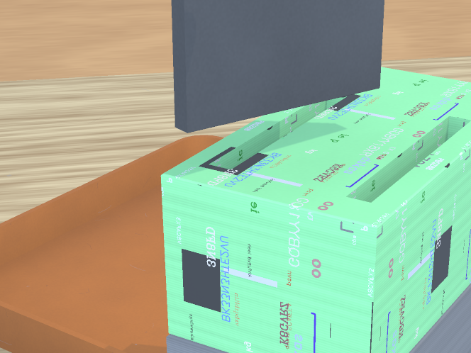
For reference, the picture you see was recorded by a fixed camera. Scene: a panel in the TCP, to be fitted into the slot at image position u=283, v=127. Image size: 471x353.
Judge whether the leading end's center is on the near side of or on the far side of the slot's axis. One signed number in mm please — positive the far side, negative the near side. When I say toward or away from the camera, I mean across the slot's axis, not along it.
-17.7

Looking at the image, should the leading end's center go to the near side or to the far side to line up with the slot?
far side

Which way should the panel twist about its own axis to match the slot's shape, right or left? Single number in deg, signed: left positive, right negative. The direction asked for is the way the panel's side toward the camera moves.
-21

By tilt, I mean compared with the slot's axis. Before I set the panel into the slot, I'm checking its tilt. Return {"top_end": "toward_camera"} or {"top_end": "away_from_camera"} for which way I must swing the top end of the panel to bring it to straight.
{"top_end": "toward_camera"}

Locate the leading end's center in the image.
[283, 107]

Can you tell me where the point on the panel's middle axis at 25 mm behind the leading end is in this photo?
[284, 5]

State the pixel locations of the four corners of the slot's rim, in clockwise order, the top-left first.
[208, 164], [327, 92], [347, 96], [230, 169]

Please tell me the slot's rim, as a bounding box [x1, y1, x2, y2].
[208, 92, 347, 169]

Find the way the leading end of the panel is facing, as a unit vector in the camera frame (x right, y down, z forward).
[-0.01, 0.91, 0.42]

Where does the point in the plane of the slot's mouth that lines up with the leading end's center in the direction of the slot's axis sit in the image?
[283, 153]

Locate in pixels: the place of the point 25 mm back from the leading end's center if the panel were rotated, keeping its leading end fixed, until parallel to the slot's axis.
[283, 6]
